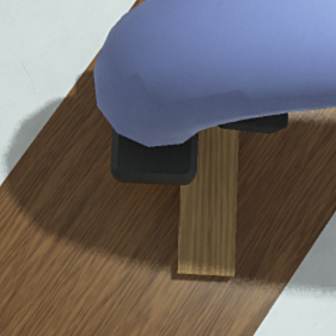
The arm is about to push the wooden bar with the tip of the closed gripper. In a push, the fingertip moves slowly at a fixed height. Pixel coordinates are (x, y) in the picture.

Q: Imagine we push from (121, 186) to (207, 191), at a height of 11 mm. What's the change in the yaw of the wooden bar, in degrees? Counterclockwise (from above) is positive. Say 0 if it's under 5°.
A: 0
